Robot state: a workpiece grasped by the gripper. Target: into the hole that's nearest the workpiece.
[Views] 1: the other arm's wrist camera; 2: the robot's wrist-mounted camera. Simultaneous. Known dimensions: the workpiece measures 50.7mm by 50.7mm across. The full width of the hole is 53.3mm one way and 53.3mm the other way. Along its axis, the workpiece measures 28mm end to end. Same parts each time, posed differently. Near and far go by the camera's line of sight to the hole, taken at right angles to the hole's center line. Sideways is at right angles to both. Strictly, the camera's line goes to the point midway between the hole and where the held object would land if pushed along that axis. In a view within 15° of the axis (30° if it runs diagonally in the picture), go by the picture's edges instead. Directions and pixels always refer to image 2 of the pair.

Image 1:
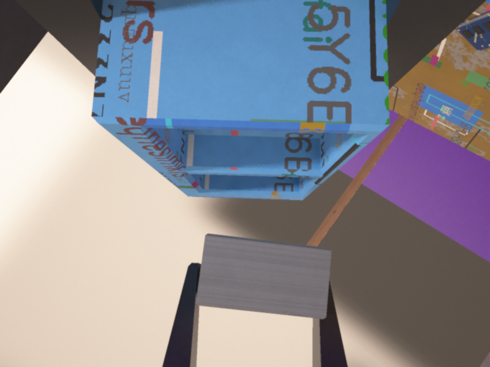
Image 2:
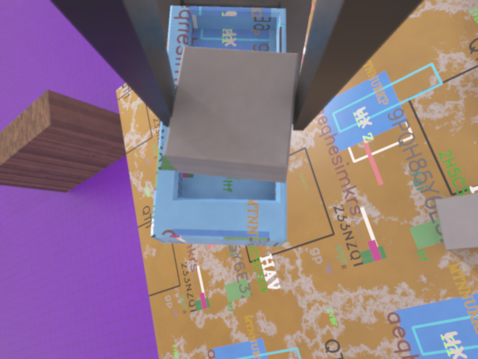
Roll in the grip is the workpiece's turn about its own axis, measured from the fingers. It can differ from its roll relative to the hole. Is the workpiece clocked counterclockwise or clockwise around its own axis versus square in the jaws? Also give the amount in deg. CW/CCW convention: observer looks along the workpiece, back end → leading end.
clockwise, 6°
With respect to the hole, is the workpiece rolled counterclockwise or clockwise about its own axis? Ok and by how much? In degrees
clockwise, 6°
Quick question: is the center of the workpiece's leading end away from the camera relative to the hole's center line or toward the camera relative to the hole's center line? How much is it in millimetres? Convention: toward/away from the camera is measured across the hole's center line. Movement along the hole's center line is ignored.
away, 3 mm
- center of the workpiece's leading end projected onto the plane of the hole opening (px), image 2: (238, 145)

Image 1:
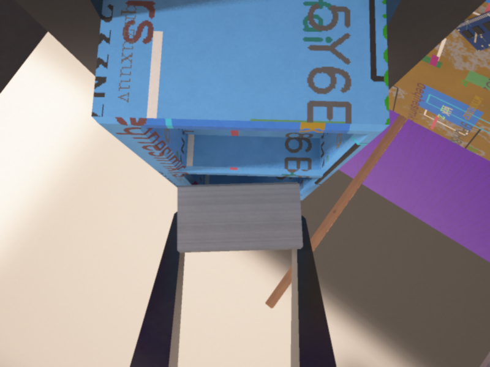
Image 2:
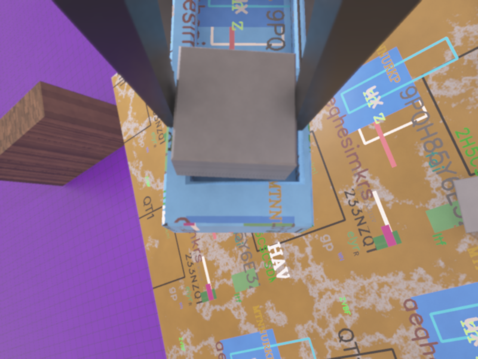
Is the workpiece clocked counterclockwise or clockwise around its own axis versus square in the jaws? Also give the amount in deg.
0°
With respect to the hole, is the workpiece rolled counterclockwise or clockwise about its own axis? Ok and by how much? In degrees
clockwise, 2°
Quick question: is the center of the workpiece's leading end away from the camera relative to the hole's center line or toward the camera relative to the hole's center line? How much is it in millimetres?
toward, 1 mm
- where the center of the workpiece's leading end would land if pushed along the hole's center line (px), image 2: (232, 129)

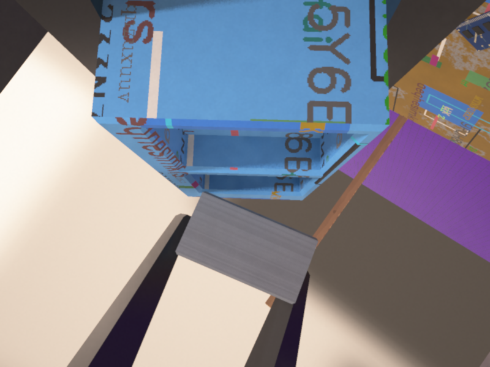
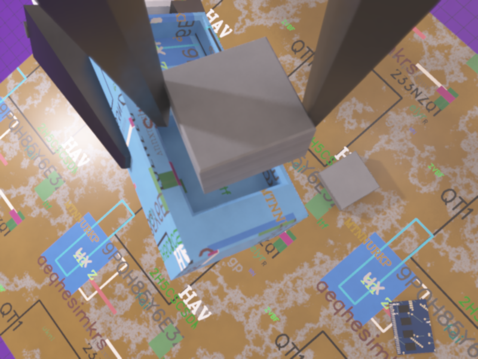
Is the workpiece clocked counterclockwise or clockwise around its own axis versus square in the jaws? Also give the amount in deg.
counterclockwise, 24°
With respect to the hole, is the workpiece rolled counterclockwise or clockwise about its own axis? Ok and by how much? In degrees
clockwise, 3°
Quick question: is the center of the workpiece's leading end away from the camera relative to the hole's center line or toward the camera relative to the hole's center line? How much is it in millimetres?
away, 3 mm
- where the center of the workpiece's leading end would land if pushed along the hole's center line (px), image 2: (224, 146)

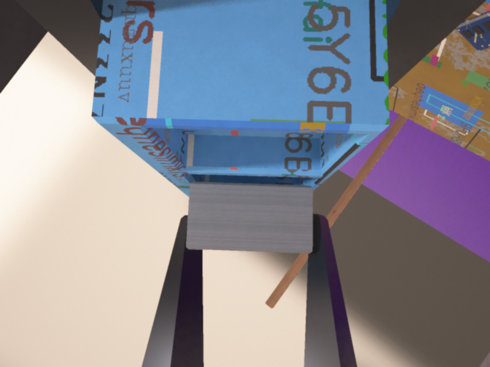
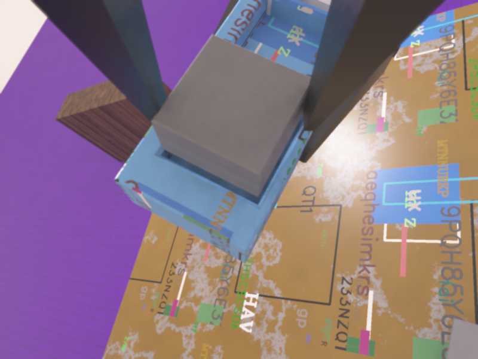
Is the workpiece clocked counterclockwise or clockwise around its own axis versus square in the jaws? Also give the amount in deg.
clockwise, 27°
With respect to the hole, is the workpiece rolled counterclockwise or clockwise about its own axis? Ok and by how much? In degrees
0°
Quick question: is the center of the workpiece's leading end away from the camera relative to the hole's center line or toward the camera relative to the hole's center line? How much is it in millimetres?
0 mm
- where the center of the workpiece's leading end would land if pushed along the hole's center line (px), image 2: (235, 132)

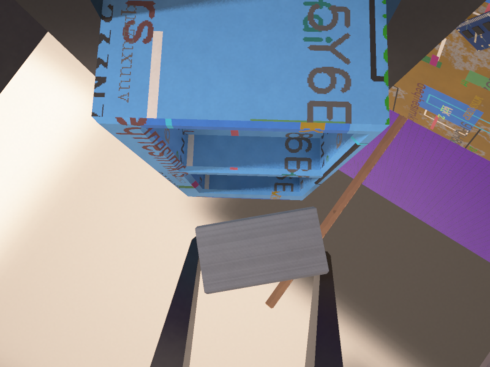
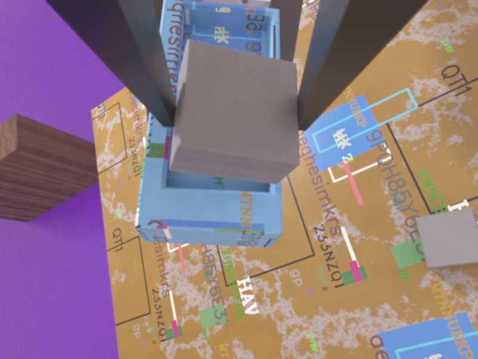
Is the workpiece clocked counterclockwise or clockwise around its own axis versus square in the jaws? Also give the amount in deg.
0°
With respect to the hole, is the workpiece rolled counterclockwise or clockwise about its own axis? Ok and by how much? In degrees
0°
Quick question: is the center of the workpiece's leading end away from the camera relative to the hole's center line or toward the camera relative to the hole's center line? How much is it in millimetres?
toward, 2 mm
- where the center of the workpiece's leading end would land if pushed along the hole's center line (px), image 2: (224, 143)

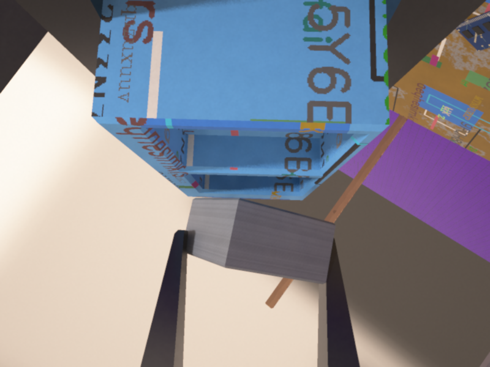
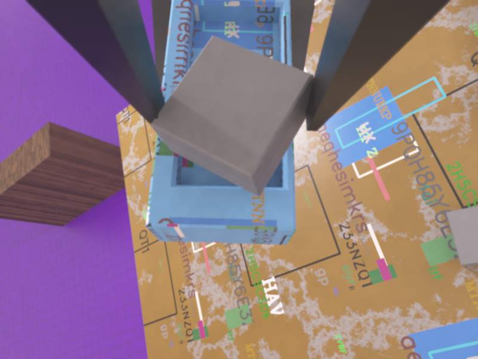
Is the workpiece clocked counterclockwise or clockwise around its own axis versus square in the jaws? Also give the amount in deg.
clockwise, 30°
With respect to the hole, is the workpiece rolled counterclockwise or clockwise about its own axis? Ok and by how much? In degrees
clockwise, 30°
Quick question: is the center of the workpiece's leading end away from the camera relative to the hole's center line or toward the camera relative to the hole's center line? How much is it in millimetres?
toward, 2 mm
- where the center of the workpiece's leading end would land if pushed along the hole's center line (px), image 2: (240, 139)
